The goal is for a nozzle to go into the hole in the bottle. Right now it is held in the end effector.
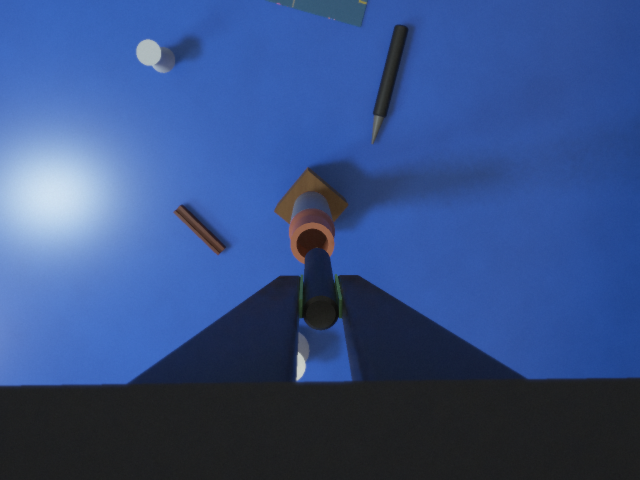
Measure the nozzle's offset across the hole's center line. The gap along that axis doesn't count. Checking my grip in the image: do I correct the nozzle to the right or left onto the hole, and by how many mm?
Left, 1.8 mm
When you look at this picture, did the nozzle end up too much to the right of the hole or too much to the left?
right
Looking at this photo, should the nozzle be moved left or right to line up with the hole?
It should be moved left.
